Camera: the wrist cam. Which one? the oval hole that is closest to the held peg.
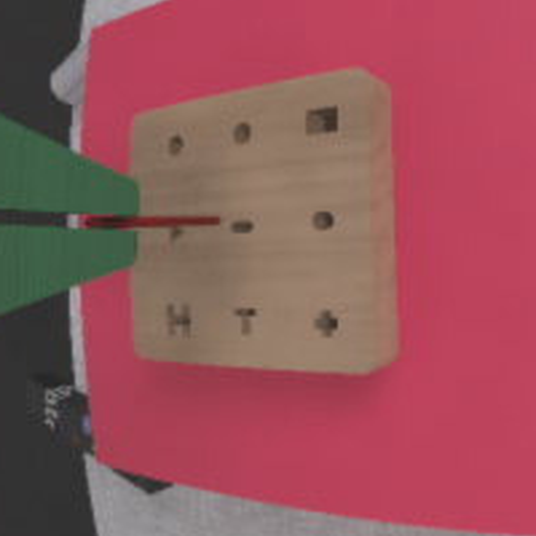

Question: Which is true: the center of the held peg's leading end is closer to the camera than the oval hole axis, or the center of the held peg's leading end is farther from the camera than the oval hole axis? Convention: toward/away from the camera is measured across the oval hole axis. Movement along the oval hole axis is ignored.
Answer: closer
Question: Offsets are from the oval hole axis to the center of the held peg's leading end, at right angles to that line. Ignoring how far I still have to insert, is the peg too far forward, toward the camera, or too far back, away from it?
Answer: It's too far forward.
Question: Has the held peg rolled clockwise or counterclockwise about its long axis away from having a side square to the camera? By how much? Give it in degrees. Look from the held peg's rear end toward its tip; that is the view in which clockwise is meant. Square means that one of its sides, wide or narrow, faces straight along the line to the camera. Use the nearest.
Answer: Can't tell exactly from this view: probably between 24° clockwise and 8° counterclockwise. A closer look or another angle would help.
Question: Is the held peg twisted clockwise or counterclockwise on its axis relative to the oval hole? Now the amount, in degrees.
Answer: Unclear from this view: probably between 32° clockwise and 0°. I'd look again from closer, or from another side.
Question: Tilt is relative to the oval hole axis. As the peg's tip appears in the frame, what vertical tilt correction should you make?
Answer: Tip tilted down
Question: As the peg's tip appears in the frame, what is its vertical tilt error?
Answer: Tip tilted up
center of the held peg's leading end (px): (211, 220)
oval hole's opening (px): (241, 227)
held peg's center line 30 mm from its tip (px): (125, 222)
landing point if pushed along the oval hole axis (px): (253, 223)
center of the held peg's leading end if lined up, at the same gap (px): (199, 224)
